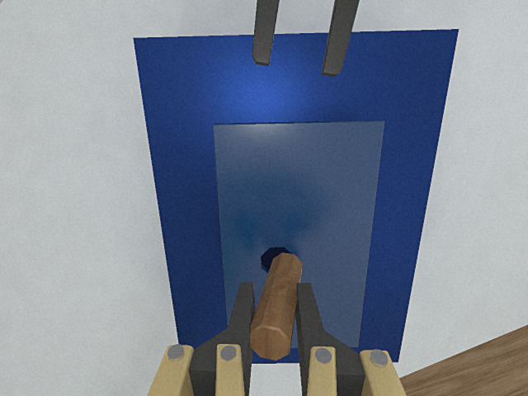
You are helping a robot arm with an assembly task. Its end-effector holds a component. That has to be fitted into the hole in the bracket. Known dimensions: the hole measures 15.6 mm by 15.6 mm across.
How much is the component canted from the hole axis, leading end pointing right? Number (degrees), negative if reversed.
12

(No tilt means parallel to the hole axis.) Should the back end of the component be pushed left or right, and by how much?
Right, 12°
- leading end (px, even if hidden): (287, 265)
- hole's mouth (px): (277, 261)
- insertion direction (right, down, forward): [0.01, -0.33, 0.94]
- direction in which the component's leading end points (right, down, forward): [0.22, -0.33, 0.92]
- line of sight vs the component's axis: 34°
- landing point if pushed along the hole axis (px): (286, 261)
